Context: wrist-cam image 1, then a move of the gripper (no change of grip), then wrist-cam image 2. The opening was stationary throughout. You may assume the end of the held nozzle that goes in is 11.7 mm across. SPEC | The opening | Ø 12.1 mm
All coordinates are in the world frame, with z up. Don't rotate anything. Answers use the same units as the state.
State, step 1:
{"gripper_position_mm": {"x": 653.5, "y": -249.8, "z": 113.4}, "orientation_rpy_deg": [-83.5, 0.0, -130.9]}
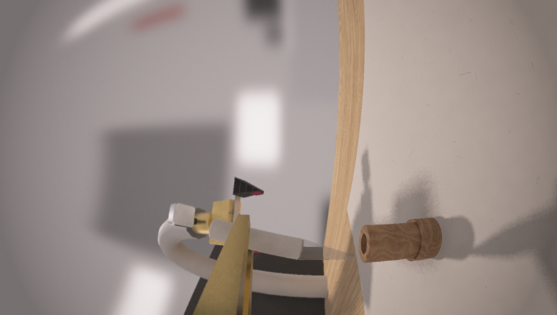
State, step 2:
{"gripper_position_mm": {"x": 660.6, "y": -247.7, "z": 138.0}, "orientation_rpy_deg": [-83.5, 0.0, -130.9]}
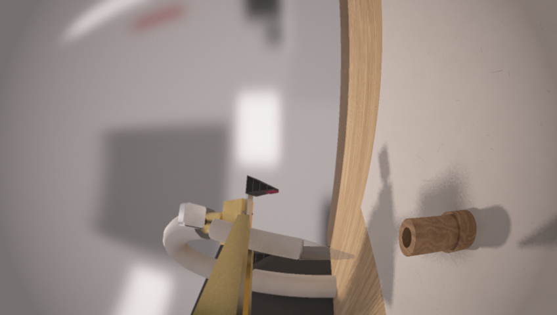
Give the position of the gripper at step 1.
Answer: {"x": 653.5, "y": -249.8, "z": 113.4}
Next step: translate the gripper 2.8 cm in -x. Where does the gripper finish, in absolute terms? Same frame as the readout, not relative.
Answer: {"x": 632.6, "y": -247.7, "z": 138.0}
